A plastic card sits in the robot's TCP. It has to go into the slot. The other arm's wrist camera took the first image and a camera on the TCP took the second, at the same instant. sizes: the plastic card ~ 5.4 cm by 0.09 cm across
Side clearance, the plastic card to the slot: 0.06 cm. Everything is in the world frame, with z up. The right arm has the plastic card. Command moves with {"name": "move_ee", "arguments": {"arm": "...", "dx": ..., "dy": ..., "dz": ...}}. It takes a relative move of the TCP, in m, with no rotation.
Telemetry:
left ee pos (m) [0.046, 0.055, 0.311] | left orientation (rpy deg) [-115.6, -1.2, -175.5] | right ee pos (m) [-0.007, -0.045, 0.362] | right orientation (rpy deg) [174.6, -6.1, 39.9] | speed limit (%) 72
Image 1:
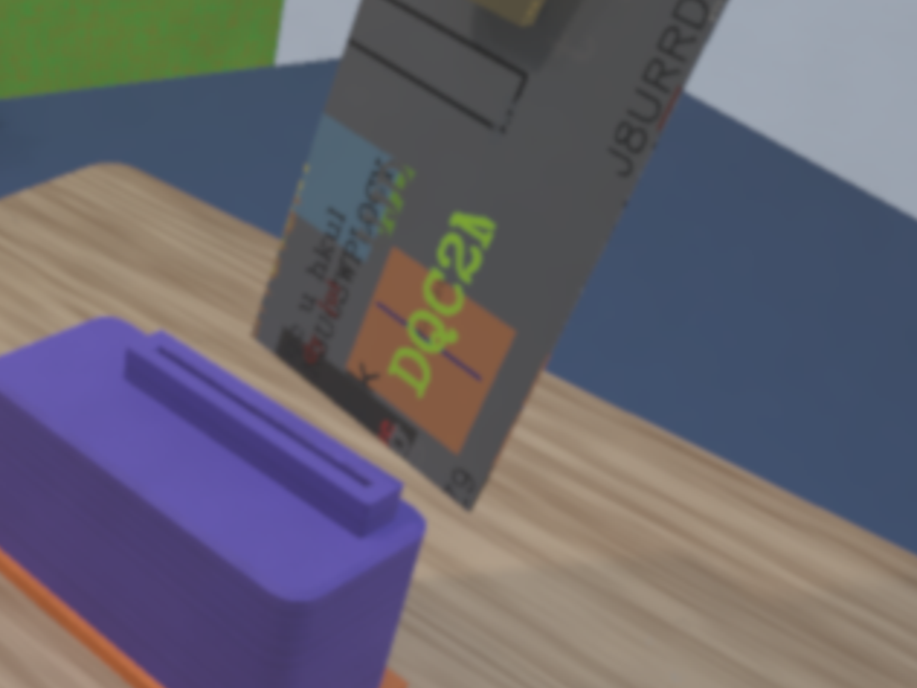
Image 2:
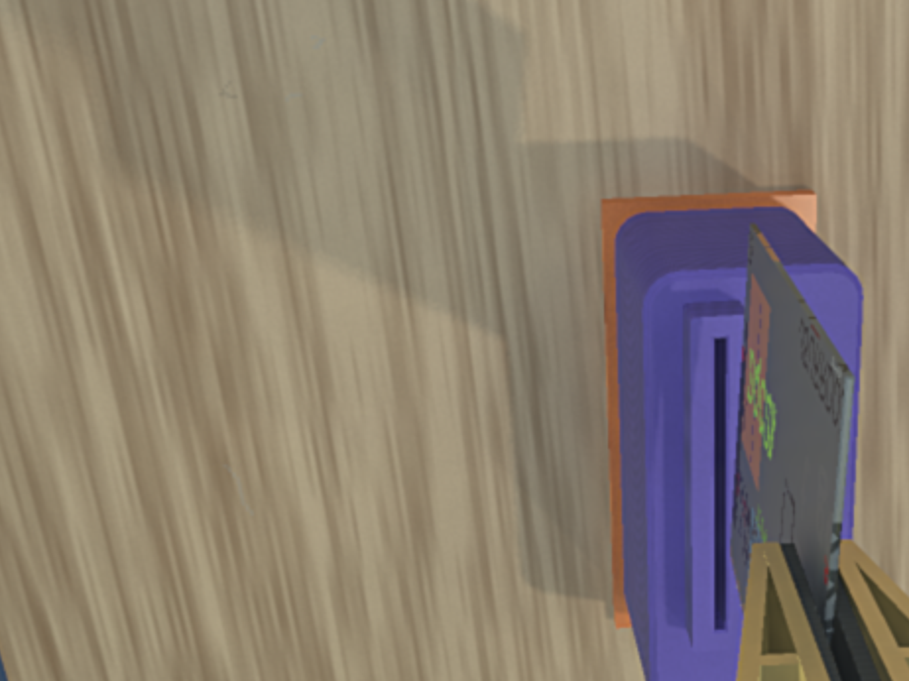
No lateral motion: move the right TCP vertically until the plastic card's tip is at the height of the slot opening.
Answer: {"name": "move_ee", "arguments": {"arm": "right", "dx": 0.000, "dy": 0.000, "dz": -0.011}}
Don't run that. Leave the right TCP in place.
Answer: {"name": "move_ee", "arguments": {"arm": "right", "dx": 0.000, "dy": 0.000, "dz": 0.000}}
